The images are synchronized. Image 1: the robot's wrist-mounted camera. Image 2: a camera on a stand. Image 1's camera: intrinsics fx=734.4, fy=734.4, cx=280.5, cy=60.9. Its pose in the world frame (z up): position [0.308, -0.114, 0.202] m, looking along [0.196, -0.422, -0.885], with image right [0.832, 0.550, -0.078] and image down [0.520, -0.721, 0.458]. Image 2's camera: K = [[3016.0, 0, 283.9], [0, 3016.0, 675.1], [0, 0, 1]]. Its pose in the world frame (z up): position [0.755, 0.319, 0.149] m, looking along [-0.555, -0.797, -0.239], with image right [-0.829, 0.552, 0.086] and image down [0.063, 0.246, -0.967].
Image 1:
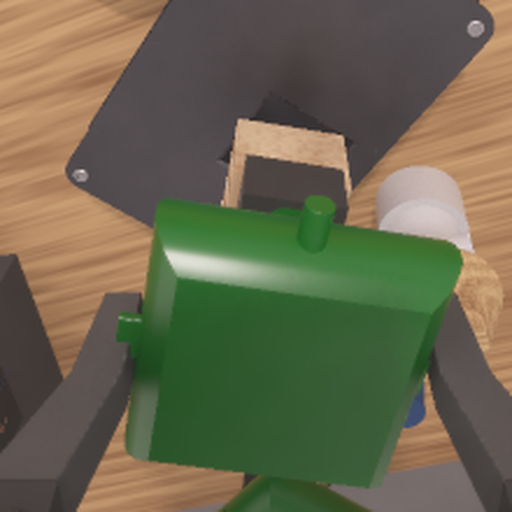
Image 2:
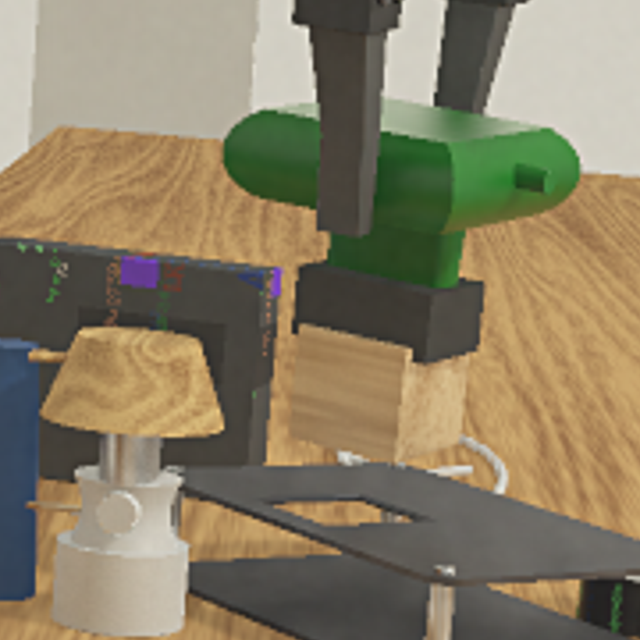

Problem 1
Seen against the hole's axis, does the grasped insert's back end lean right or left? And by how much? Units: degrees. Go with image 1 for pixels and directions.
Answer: right, 4 degrees

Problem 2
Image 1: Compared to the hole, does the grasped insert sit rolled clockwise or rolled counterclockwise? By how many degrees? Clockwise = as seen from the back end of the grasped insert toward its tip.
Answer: counterclockwise, 23 degrees

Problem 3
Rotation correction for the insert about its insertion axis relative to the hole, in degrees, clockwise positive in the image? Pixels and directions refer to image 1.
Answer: +23

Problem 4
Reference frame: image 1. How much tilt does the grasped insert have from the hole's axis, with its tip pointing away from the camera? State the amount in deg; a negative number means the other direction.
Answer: +3

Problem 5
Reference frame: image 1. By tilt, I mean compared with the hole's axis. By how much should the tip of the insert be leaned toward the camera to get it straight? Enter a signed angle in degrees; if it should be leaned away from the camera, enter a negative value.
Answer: 3°

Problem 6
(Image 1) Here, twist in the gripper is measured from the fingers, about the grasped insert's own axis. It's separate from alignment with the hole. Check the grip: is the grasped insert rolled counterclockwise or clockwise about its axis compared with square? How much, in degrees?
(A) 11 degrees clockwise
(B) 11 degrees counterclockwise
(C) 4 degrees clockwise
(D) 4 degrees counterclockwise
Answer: A

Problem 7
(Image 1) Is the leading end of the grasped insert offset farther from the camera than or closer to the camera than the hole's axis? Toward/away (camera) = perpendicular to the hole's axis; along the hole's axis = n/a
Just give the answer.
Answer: closer

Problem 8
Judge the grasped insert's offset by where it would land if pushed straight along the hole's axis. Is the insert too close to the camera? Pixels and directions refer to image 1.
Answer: Yes.
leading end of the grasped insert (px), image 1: [281, 168]
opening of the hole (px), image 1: [285, 153]
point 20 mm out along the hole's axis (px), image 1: [280, 195]
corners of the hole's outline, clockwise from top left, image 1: [271, 94], [353, 144], [298, 206], [220, 161]
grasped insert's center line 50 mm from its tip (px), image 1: [281, 303]
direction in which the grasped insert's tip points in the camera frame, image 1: [0.00, -0.43, 0.90]
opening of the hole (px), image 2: [343, 508]
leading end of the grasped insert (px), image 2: [374, 441]
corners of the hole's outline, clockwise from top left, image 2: [257, 498], [358, 494], [430, 519], [327, 523]
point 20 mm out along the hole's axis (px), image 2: [351, 421]
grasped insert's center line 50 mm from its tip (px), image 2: [397, 219]
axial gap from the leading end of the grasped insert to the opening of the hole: 16 mm
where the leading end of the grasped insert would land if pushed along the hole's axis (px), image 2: [367, 512]
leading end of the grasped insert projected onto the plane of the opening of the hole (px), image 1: [285, 135]
